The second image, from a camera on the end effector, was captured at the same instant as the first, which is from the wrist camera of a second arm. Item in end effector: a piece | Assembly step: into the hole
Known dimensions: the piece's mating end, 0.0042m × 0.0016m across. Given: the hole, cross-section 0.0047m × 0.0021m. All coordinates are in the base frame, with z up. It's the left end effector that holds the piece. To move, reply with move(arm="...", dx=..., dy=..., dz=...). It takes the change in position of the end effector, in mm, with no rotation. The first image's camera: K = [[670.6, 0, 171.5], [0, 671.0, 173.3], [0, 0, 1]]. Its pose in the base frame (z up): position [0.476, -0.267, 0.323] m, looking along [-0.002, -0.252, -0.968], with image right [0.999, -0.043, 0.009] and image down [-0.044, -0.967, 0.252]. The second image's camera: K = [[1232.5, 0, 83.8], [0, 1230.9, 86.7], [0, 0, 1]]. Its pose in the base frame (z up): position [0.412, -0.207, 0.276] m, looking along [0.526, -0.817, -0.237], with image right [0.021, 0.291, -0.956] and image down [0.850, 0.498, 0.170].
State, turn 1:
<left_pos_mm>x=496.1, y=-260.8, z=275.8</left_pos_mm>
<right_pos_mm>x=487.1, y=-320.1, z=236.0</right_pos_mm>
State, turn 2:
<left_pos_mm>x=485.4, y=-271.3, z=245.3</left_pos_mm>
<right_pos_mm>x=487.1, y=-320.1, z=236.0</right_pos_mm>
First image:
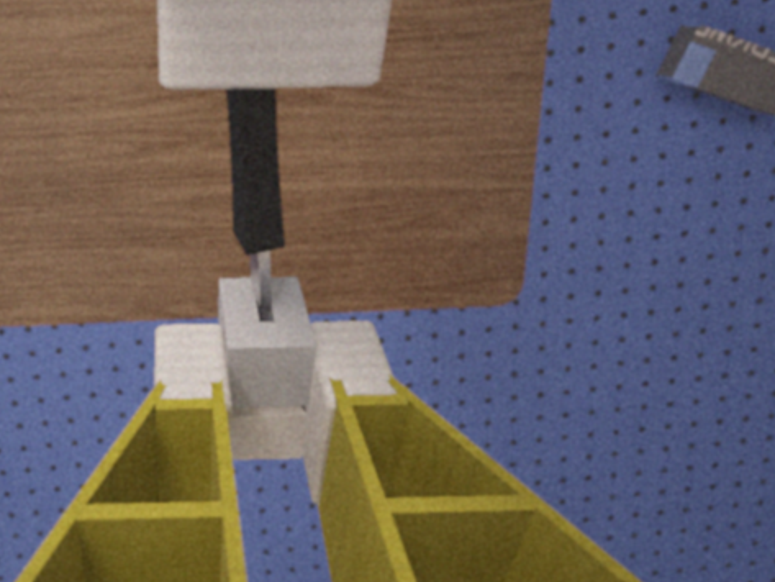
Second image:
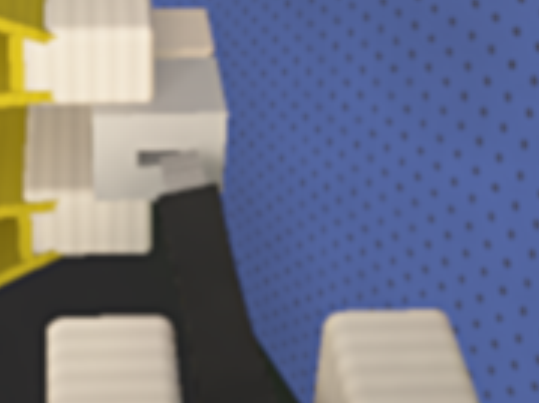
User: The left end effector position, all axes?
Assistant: x=485.4, y=-271.3, z=245.3

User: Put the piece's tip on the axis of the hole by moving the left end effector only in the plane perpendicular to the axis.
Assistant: move(arm="left", dx=0.2, dy=-0.6, dz=2.0)

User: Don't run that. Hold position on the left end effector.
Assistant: move(arm="left", dx=0.0, dy=0.0, dz=0.0)
